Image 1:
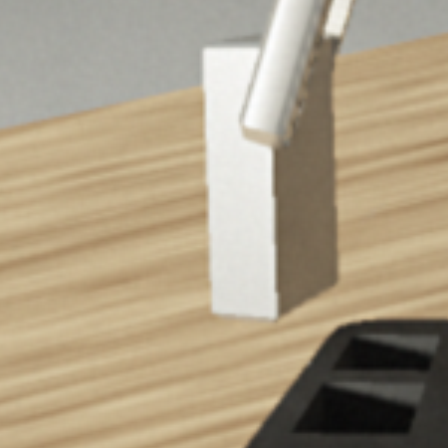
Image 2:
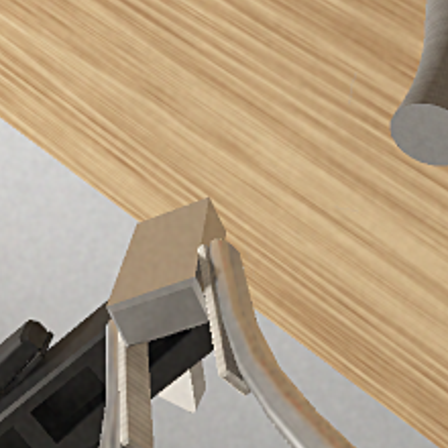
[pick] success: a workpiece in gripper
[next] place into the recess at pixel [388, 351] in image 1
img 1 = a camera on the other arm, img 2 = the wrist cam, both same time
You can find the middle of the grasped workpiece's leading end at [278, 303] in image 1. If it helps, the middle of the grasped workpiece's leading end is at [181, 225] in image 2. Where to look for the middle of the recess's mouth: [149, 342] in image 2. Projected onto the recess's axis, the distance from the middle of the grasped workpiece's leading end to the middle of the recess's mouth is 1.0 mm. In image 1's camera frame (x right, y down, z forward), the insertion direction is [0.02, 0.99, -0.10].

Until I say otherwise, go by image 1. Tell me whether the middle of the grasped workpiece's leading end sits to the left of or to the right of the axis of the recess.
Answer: left

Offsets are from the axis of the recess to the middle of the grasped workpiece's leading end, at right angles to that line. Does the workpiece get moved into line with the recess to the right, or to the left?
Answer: right

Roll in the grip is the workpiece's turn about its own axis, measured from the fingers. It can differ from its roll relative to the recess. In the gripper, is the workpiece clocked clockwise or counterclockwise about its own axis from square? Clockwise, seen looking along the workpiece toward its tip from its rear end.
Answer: clockwise

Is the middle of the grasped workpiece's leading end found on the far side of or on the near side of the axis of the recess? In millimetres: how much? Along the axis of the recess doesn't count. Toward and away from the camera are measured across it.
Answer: far side, 27.2 mm

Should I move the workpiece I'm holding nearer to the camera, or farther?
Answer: I should move it nearer.

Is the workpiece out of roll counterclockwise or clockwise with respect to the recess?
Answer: clockwise

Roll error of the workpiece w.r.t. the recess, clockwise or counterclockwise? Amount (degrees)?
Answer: clockwise, 17°

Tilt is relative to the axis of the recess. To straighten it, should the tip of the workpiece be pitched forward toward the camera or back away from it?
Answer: The tip should be pitched forward toward the camera.

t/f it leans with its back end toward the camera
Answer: true

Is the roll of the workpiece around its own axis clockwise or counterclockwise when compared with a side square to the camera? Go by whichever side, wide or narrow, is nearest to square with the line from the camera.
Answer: clockwise
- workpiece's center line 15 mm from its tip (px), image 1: [274, 185]
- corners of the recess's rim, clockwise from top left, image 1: [353, 334], [440, 335], [428, 371], [330, 370]
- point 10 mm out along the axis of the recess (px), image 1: [386, 256]
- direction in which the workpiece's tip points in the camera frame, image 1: [0.03, 1.00, 0.00]
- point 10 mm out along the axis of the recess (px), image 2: [145, 369]
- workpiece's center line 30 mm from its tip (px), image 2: [162, 303]
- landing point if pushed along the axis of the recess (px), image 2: [181, 223]
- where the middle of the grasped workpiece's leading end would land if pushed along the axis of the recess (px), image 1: [278, 312]

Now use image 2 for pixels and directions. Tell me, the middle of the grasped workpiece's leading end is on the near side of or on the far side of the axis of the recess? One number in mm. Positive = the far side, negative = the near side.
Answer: -29.8

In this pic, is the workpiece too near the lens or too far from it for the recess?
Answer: Too near

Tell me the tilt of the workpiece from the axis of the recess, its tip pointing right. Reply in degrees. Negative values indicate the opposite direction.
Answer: 4
